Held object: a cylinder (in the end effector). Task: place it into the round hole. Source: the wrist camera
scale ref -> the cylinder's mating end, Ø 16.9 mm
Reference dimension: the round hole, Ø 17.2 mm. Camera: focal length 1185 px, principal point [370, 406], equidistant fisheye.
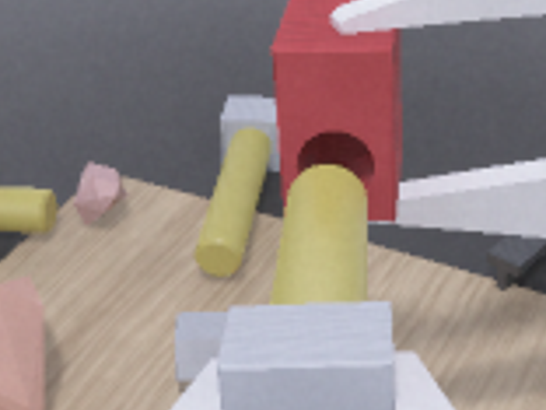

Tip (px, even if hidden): [327, 200]
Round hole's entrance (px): [335, 166]
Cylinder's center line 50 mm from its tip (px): [319, 298]
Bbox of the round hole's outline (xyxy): [296, 131, 374, 199]
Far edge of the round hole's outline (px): [328, 199]
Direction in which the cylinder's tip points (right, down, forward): [-0.01, -0.50, 0.87]
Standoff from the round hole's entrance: 11.1 mm
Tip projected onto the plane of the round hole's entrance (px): [332, 175]
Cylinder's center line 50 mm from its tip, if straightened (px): [300, 336]
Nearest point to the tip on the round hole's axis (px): [330, 190]
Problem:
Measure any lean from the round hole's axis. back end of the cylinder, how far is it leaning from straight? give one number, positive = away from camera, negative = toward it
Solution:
-10°
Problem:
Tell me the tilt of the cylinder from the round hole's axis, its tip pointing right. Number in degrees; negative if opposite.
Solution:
-2
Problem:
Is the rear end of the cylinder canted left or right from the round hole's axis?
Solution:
Right
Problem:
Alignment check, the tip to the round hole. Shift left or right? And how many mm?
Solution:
Right, 0.3 mm
